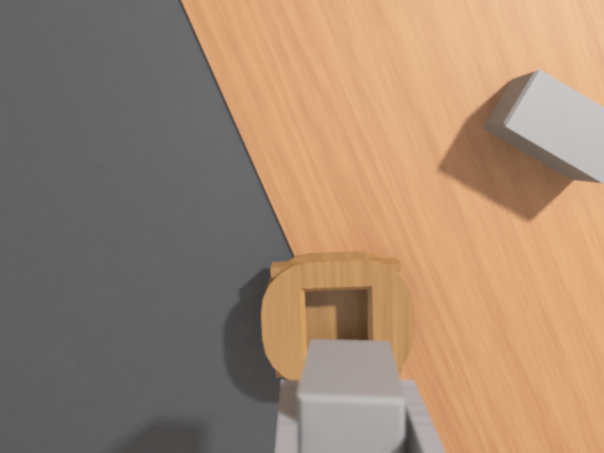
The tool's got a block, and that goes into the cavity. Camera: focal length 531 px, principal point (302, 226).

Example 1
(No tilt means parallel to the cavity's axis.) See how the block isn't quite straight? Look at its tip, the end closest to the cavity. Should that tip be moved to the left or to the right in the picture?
Left
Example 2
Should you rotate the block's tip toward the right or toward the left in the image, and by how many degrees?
Toward the left, 4°
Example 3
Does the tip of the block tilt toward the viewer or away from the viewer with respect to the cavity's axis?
away
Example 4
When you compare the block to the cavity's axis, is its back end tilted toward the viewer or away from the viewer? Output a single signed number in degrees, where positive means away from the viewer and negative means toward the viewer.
-5
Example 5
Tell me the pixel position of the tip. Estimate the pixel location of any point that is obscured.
(349, 377)
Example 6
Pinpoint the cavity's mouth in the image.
(337, 322)
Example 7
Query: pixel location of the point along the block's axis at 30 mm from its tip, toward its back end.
(349, 435)
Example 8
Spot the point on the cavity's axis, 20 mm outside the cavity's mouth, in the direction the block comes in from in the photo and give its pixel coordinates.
(341, 345)
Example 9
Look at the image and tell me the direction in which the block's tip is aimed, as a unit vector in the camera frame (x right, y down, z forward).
[0.09, -0.07, 0.99]
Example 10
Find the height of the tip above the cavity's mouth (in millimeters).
41.1 mm
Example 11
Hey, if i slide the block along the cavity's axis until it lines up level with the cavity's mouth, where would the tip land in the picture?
(338, 321)
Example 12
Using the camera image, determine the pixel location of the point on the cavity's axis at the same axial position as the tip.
(348, 377)
